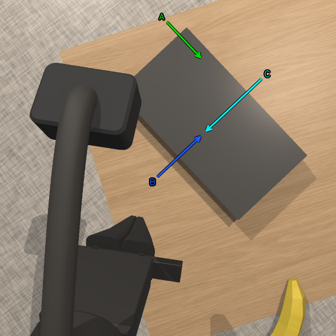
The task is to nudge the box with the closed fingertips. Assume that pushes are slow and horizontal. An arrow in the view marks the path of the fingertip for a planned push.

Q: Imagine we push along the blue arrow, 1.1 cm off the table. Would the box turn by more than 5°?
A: No
